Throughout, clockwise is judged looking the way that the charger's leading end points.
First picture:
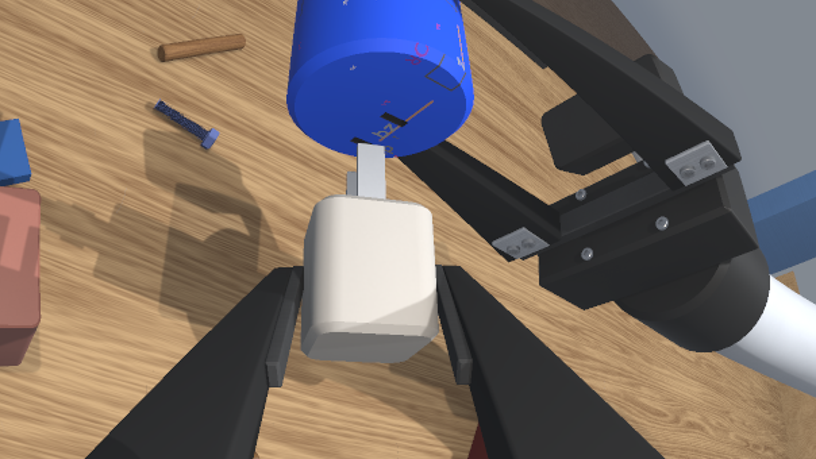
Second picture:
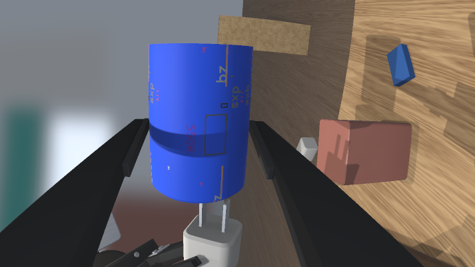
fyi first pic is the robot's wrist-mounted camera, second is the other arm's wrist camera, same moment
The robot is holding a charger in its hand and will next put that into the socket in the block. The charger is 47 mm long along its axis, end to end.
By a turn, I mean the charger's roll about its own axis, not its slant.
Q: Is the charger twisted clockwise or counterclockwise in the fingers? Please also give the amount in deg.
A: clockwise, 13°
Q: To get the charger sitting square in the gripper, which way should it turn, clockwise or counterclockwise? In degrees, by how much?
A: counterclockwise, 13°
